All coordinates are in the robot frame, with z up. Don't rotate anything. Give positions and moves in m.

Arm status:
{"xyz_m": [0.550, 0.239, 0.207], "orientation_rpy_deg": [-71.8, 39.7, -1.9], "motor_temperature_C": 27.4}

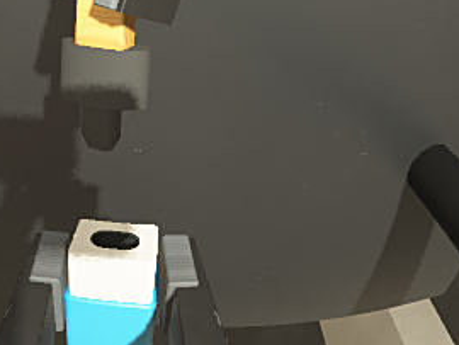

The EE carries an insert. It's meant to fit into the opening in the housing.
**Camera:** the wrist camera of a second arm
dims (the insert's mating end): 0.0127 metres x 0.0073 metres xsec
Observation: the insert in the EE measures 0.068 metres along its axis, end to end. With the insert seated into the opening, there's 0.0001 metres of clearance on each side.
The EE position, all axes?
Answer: [0.550, 0.239, 0.207]

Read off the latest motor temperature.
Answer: 27.4 C

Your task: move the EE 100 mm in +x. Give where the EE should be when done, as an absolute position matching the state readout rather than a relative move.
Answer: [0.650, 0.239, 0.207]
